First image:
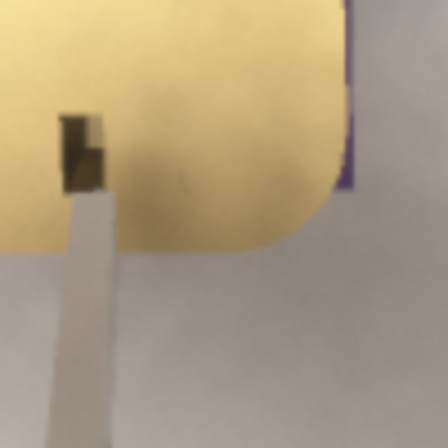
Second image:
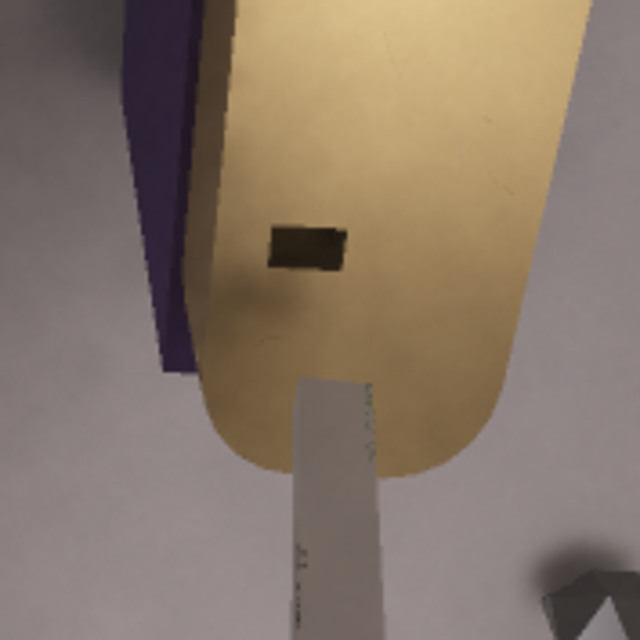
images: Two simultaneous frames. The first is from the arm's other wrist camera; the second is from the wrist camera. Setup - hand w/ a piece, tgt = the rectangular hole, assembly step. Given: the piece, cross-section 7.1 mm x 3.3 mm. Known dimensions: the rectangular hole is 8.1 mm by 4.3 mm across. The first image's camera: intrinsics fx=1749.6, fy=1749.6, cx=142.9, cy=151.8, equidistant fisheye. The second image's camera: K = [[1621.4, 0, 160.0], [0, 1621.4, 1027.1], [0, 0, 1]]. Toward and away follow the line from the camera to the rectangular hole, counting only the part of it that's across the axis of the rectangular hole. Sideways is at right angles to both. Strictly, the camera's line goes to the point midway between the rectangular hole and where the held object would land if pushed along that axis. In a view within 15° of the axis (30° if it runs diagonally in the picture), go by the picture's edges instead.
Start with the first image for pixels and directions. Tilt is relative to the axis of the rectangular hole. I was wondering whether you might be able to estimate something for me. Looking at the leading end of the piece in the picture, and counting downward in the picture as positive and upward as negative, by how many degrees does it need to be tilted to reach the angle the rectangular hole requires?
+6°
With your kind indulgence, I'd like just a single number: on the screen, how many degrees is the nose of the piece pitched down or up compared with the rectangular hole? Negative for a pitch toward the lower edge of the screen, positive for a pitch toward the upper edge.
+6°
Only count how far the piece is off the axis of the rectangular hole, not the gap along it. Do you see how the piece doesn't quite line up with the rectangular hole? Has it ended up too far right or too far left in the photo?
It's ended up too far right.
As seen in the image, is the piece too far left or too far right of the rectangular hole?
Too far right
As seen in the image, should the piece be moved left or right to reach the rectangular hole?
Left
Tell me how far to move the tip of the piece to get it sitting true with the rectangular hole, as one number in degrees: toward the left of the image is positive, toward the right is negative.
-5°
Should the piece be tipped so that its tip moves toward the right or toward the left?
Its tip should move toward the right.
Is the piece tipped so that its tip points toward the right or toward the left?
Its tip points toward the left.
